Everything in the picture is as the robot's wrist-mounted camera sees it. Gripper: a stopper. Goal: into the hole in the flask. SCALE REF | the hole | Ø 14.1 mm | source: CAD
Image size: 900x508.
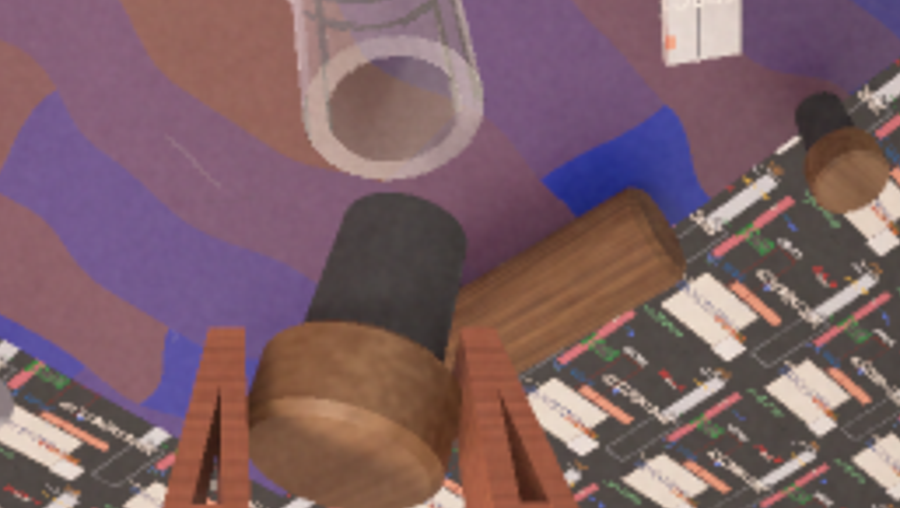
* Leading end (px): (404, 233)
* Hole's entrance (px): (393, 110)
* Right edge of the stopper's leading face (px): (467, 240)
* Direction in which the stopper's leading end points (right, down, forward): [0.31, -0.75, 0.58]
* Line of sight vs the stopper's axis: 53.6°
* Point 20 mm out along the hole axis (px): (414, 241)
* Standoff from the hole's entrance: 19 mm
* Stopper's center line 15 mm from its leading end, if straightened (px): (421, 349)
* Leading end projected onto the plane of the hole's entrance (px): (386, 113)
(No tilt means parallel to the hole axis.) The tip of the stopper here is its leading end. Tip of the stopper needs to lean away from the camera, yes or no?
Yes
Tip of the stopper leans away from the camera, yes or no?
No
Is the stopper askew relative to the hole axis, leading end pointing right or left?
Right
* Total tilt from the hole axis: 20.8°
